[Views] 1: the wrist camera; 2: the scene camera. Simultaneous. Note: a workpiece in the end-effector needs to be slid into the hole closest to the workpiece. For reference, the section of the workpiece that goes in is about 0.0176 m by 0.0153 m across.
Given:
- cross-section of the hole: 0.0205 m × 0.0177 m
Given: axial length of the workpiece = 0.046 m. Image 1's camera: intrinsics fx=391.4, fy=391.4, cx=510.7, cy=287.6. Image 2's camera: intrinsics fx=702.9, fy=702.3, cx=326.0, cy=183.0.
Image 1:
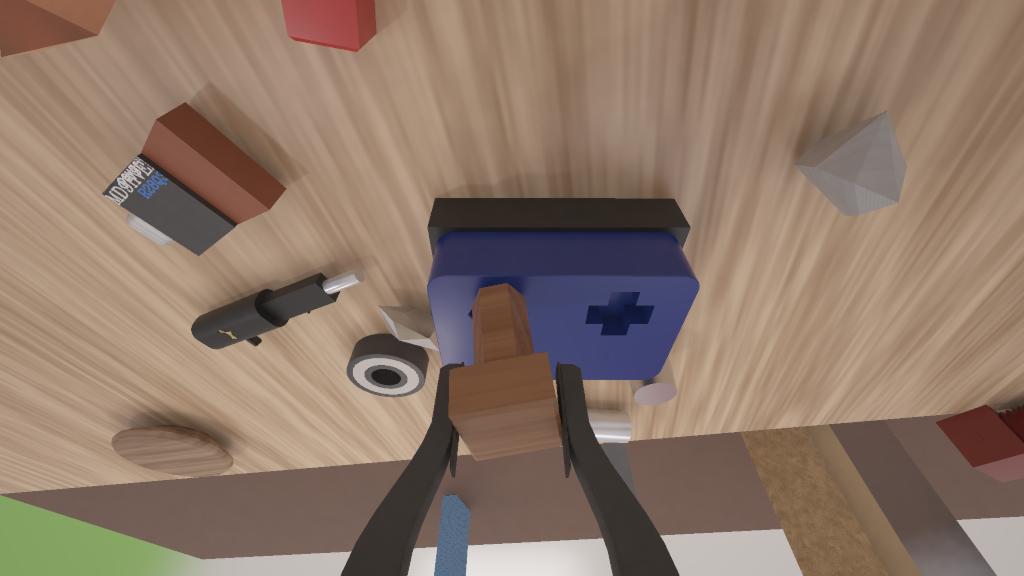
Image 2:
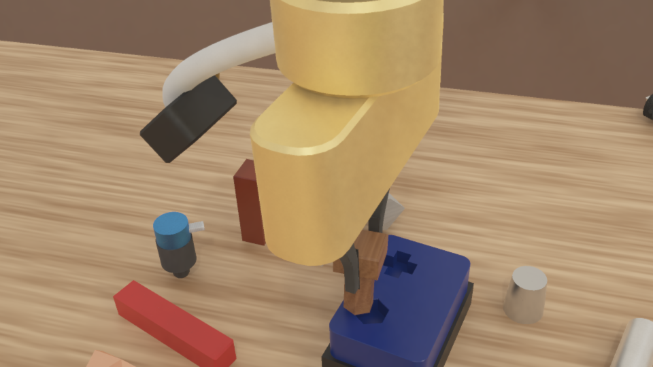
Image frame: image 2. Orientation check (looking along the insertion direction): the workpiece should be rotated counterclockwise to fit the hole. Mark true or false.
False
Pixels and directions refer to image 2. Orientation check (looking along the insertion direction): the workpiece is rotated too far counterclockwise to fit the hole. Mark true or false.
True
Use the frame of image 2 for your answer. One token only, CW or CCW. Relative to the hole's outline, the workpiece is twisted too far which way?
CCW
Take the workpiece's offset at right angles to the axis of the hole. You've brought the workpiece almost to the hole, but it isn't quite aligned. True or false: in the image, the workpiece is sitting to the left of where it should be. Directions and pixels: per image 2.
True
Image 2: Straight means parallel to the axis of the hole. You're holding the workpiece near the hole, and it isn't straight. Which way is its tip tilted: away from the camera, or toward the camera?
toward
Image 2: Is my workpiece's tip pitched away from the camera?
No.
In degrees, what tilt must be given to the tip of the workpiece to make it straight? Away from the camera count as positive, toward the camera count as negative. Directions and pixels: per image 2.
+5°
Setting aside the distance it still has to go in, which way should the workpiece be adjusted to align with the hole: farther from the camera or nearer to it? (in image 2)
Nearer
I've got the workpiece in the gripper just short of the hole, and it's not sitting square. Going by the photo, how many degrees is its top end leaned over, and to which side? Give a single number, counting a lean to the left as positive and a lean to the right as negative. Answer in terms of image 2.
-2°
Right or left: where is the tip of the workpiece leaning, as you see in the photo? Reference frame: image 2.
left
